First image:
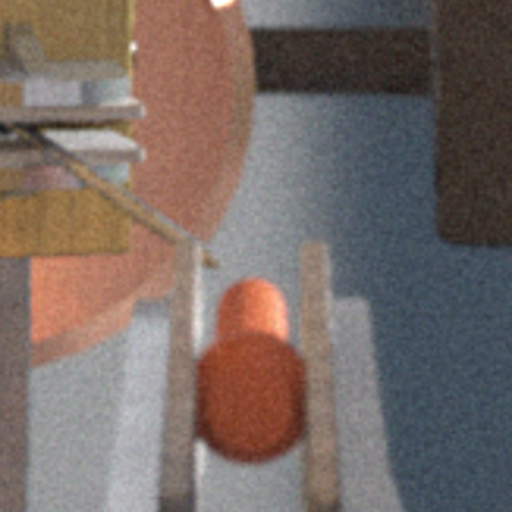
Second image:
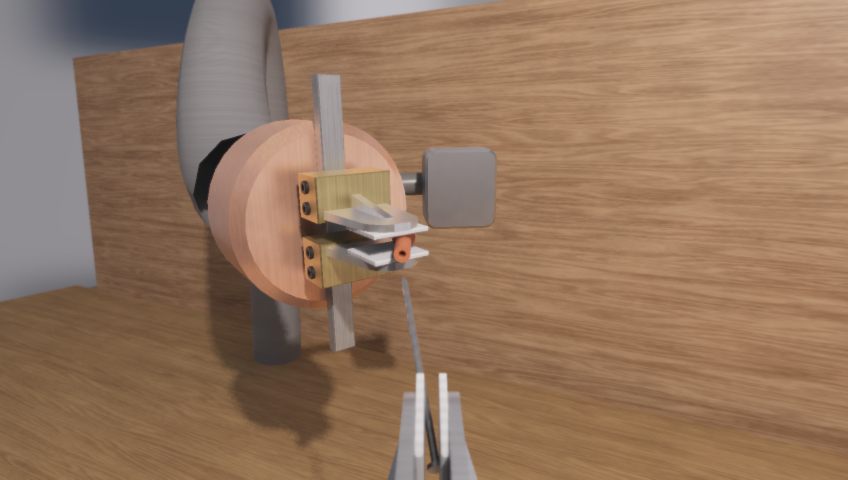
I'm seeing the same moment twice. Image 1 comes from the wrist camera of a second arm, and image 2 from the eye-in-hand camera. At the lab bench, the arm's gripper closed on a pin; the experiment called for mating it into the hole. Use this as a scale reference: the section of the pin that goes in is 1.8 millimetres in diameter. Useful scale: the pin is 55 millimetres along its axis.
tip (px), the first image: [220, 267]
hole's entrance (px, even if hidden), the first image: [250, 312]
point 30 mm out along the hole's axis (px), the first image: [250, 237]
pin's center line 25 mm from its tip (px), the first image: [106, 187]
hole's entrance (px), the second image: [402, 254]
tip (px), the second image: [403, 276]
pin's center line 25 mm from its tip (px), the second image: [416, 348]
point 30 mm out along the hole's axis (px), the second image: [399, 286]
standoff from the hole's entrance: 13.6 mm
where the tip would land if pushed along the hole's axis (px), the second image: [404, 262]
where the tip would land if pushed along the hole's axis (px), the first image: [216, 304]

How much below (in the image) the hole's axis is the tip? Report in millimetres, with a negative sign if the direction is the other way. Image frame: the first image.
-0.6

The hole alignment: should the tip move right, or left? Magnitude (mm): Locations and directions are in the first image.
2.7 mm right

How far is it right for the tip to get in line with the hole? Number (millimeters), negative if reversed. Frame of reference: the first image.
2.7

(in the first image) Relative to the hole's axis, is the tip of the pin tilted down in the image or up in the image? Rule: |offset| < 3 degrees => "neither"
down

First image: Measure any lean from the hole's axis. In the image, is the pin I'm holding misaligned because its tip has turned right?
Yes
